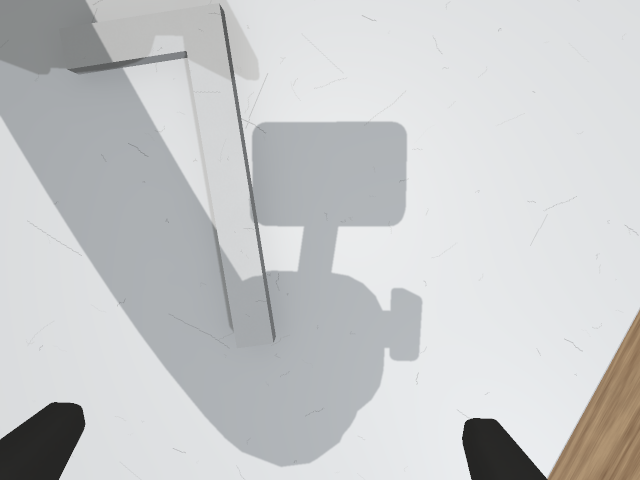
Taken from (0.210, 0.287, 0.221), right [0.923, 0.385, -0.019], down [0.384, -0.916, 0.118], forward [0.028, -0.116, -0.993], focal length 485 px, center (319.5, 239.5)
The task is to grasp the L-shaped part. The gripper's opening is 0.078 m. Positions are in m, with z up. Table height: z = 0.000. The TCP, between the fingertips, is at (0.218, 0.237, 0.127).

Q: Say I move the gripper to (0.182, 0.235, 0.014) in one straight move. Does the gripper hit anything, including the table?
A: No.

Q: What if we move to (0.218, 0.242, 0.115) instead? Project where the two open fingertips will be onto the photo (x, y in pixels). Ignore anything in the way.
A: (115, 373) and (456, 385)

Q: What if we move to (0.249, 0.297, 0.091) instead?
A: (334, 201) and (628, 210)

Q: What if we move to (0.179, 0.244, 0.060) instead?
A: (81, 261) and (310, 269)

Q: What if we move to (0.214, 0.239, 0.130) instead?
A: (60, 405) and (450, 420)

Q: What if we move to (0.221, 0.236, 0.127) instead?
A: (94, 428) and (472, 443)

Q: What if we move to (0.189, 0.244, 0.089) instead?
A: (62, 291) and (339, 301)
